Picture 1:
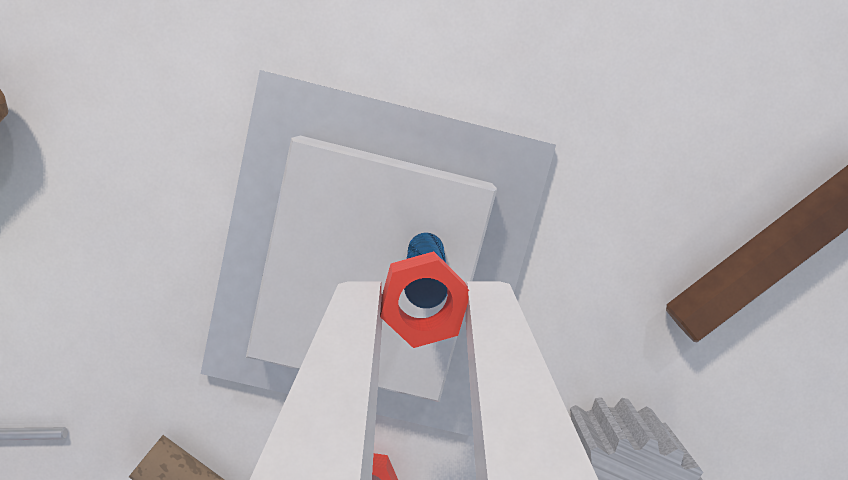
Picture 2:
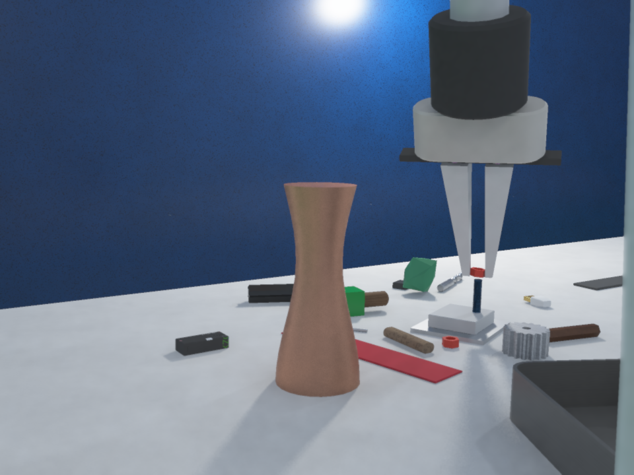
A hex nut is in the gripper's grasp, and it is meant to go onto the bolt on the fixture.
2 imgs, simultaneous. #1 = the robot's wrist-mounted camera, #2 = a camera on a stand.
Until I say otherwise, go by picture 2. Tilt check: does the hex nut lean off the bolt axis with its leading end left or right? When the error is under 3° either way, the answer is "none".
left
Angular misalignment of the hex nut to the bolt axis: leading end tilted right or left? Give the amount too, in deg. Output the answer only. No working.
5° left
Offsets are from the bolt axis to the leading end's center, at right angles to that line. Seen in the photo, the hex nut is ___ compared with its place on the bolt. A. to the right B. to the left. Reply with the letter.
B
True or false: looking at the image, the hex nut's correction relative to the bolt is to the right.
True
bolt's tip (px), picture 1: (426, 287)
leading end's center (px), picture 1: (421, 293)
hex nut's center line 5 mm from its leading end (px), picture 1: (424, 301)
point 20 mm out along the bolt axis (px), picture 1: (426, 324)
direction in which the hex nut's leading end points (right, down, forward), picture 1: [-0.09, -0.19, 0.98]
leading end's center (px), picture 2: (477, 276)
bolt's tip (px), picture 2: (478, 279)
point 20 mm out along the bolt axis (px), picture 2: (479, 258)
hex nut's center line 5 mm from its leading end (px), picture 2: (478, 270)
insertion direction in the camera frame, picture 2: [-0.01, 0.99, 0.15]
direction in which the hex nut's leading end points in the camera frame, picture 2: [-0.10, 0.98, 0.17]
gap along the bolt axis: 3.3 mm
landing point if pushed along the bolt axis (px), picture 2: (477, 279)
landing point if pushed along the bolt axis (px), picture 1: (421, 288)
